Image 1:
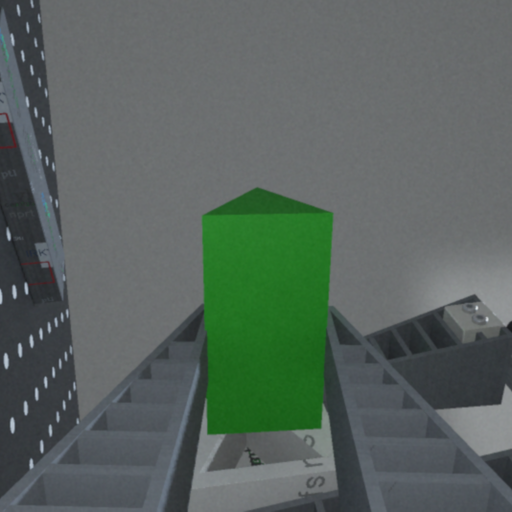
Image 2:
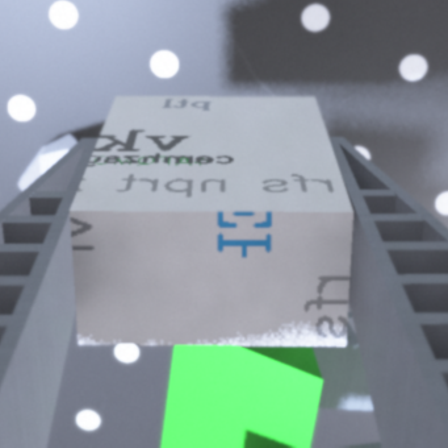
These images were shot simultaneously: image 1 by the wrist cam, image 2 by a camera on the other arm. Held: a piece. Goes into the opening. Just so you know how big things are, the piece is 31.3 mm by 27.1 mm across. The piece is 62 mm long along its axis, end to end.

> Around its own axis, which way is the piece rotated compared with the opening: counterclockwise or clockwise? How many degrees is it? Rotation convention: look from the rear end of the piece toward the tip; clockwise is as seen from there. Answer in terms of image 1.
Clockwise, 5°
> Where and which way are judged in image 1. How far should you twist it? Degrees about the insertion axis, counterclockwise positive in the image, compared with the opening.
+5
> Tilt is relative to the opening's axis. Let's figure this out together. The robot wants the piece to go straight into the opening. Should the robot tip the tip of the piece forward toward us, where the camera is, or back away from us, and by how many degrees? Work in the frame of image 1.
Back away from us, 7 degrees.
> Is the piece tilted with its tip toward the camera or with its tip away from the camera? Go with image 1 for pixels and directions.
It's tilted 7° with its tip toward the camera.
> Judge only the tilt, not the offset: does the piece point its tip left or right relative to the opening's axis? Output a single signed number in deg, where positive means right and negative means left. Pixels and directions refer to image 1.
1
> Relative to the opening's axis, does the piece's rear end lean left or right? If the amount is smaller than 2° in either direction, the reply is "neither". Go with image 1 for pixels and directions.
neither
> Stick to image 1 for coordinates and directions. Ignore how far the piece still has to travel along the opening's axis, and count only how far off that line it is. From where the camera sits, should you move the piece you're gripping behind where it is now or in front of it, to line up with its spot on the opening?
Behind
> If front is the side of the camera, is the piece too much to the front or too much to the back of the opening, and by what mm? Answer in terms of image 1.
Too much to the front, 3.3 mm.
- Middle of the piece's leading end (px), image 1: [261, 412]
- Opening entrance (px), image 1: [258, 436]
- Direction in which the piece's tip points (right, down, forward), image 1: [-0.01, 0.94, 0.34]
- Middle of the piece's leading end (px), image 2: [264, 327]
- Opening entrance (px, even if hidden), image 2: [249, 273]
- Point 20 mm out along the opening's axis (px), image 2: [248, 357]
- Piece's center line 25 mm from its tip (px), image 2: [248, 426]
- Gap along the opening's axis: 12.7 mm
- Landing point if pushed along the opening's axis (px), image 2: [265, 273]
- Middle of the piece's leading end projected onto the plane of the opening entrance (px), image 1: [260, 444]
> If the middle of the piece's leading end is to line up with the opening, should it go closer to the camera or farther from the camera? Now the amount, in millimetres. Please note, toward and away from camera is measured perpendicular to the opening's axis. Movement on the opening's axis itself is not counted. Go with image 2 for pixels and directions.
Closer, 0.4 mm
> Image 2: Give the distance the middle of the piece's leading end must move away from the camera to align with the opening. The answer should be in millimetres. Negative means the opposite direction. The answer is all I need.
-0.4
